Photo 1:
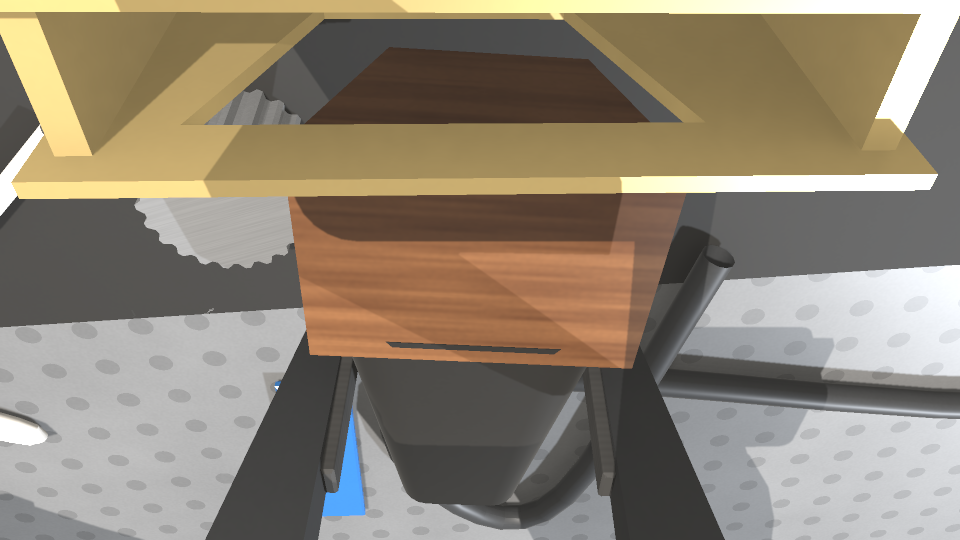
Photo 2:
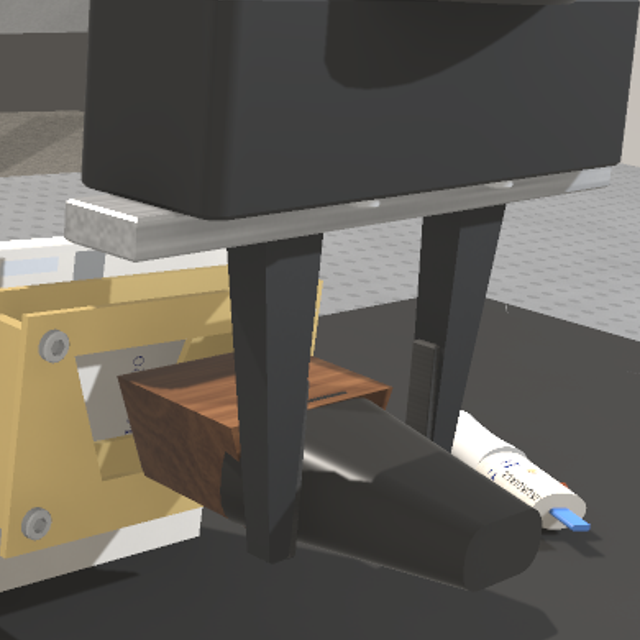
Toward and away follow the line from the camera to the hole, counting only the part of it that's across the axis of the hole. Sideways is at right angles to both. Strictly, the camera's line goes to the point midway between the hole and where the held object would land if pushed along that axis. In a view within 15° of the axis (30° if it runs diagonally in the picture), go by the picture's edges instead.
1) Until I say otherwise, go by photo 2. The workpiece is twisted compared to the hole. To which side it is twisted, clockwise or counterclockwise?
Counterclockwise
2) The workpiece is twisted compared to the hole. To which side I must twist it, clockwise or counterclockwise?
Clockwise
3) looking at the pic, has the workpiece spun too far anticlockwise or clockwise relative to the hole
anticlockwise
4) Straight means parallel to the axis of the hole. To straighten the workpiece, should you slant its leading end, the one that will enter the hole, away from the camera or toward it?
toward
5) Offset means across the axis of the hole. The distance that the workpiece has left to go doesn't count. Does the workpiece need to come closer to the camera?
Yes.
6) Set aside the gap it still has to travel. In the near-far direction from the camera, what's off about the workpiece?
It's too far from the camera.
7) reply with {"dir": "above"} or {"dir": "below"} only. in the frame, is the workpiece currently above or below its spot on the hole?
{"dir": "above"}
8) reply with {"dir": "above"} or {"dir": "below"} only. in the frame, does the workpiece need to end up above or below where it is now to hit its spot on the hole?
{"dir": "below"}
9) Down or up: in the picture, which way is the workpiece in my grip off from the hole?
up
